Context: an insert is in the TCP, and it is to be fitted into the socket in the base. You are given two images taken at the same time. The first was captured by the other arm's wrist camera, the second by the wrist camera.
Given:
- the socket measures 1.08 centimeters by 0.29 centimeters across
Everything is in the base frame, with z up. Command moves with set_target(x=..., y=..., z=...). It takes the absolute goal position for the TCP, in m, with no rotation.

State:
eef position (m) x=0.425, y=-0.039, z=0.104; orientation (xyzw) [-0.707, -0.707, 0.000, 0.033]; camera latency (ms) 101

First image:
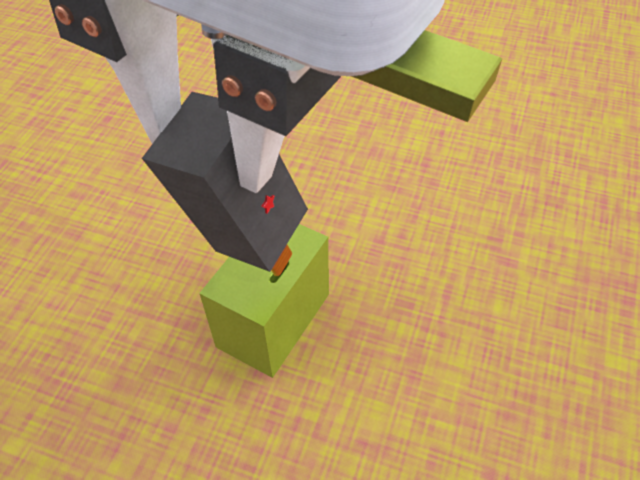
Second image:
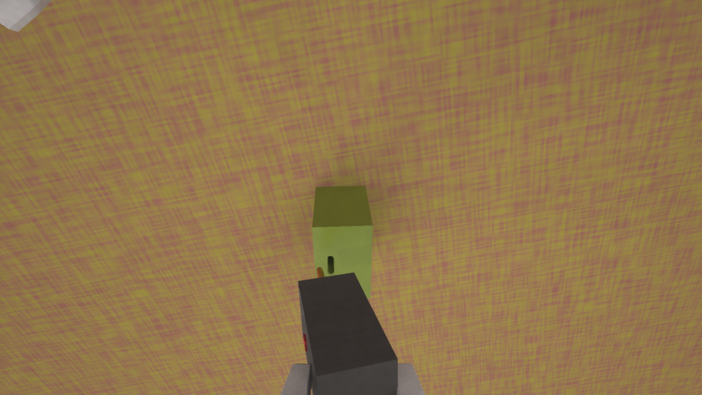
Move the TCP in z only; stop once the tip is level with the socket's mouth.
set_target(x=0.425, y=-0.039, z=0.092)
